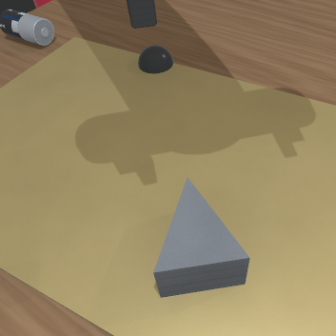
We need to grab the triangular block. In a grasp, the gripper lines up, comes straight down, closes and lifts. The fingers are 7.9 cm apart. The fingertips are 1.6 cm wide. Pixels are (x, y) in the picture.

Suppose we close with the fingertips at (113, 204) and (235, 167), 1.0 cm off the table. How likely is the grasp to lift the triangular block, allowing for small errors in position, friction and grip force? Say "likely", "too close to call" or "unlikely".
unlikely
